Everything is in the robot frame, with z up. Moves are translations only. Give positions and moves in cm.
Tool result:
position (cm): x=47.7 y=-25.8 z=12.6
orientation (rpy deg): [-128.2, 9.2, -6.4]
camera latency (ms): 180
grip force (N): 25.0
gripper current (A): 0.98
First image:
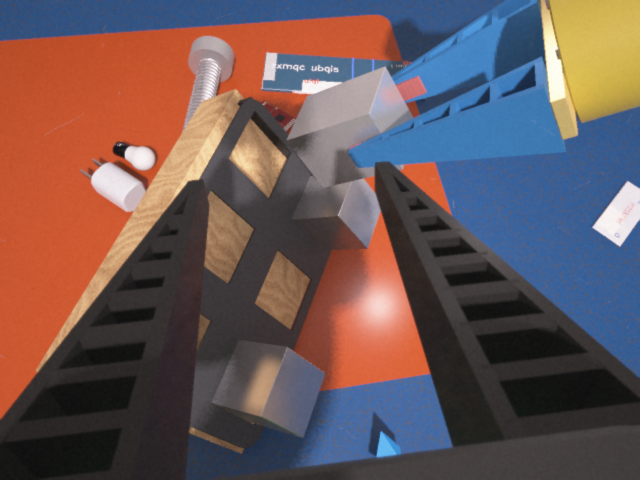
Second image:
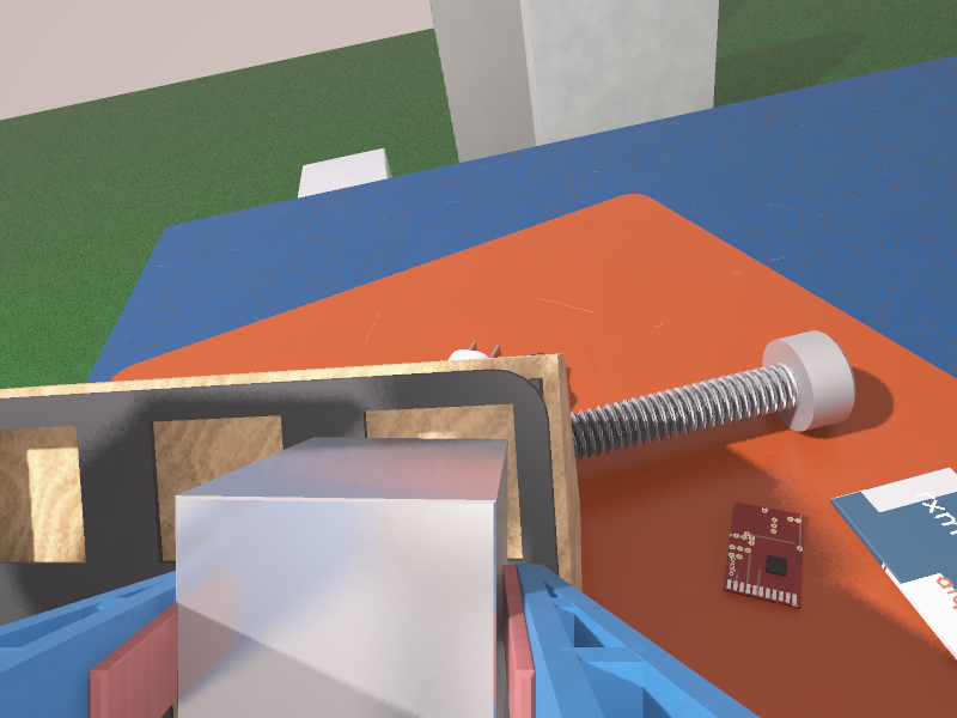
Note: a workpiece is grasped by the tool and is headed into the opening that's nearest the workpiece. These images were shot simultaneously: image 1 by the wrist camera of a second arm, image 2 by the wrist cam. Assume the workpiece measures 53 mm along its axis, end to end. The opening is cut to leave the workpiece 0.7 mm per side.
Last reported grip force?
25.0 N
